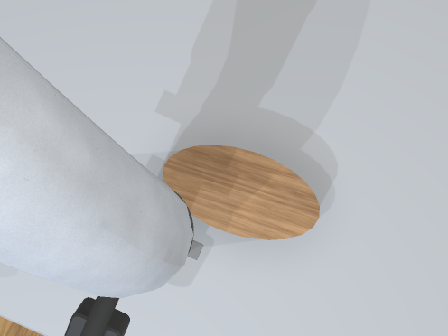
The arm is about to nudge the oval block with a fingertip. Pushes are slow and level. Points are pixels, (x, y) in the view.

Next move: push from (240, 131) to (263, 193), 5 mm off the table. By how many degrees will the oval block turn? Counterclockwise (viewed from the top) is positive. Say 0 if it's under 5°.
-24
